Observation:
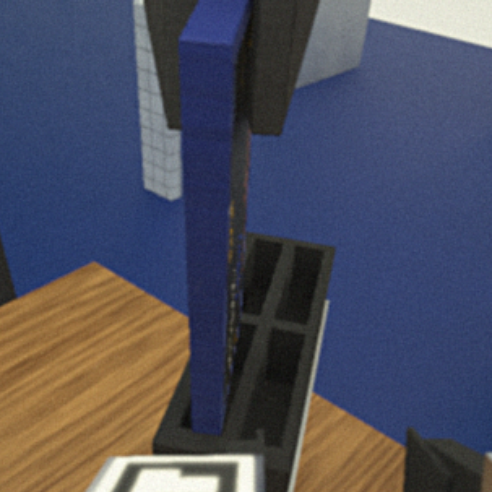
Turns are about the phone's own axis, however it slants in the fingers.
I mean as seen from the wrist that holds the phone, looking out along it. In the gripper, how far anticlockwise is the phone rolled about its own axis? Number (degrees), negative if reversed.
-9
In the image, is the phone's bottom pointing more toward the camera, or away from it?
Away
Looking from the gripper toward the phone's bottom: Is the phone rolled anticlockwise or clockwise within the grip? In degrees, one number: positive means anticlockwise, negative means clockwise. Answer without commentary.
-9
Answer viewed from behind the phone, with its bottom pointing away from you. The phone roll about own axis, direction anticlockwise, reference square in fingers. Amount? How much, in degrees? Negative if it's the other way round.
-9
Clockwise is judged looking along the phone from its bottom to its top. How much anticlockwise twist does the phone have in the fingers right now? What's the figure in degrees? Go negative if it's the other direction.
9
